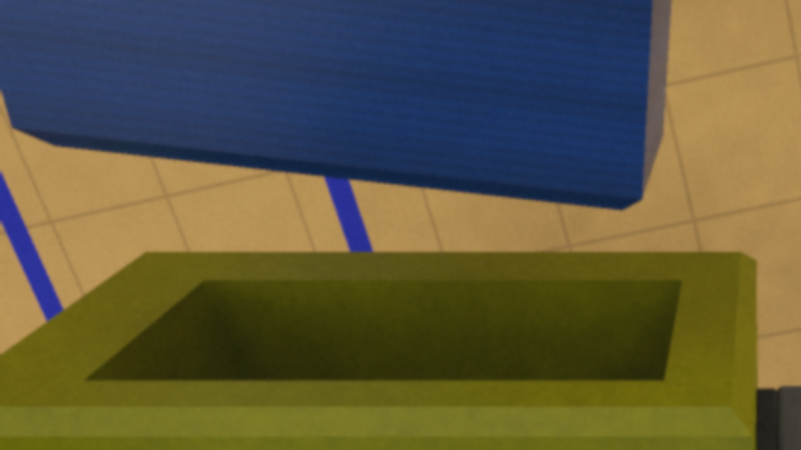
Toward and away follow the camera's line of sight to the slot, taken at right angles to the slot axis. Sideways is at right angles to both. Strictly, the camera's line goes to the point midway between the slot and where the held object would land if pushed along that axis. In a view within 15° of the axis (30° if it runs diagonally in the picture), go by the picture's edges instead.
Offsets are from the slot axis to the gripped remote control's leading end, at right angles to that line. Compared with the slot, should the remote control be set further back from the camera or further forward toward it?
Further back

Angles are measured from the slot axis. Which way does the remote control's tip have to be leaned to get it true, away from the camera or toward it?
Toward

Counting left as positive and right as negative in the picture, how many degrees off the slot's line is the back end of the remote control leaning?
-6°

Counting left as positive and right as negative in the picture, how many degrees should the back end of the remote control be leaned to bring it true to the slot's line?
6°
